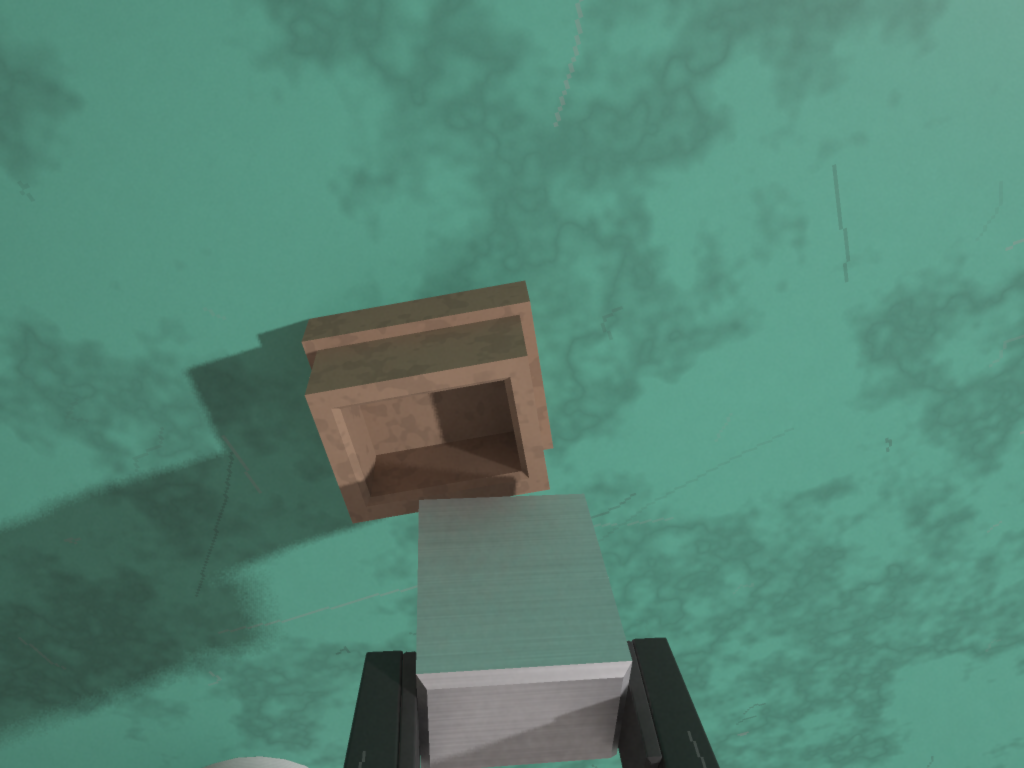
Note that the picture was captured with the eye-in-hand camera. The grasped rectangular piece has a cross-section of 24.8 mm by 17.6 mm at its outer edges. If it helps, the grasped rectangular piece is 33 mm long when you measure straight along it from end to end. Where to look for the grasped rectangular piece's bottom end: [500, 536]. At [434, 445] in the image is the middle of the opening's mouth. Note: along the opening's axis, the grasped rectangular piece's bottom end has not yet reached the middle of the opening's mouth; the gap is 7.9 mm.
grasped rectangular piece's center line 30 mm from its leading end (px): [521, 703]
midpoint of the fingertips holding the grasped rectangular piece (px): [517, 675]
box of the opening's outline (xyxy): [339, 383, 522, 501]
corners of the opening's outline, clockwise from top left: [339, 412], [504, 383], [522, 474], [370, 501]
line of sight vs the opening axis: 37°
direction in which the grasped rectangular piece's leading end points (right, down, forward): [-0.10, -0.50, 0.86]
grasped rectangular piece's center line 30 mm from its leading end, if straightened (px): [516, 709]
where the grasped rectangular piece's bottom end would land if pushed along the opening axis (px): [497, 502]
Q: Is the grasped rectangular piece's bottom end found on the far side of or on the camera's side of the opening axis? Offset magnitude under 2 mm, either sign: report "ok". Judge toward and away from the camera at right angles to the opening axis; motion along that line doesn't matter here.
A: far side
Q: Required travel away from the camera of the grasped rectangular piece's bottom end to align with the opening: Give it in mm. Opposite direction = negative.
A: -12.5
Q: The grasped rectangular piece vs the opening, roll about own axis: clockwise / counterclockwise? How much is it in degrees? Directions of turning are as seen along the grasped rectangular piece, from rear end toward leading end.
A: clockwise, 11°
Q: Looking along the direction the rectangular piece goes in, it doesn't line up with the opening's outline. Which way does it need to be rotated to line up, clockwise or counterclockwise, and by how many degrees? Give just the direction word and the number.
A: counterclockwise 11
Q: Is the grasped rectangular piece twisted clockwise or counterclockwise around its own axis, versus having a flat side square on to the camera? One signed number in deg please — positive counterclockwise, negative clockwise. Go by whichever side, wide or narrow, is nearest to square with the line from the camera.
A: -7
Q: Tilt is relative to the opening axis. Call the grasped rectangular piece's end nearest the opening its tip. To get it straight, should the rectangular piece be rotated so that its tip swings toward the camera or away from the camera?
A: Toward the camera
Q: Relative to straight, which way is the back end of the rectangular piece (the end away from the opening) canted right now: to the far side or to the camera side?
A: Camera side
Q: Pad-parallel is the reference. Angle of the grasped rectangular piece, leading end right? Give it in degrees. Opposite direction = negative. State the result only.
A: -1
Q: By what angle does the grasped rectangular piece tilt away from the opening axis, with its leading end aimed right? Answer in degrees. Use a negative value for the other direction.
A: -1
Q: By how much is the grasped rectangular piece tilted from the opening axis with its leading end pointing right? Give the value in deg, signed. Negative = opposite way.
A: -1
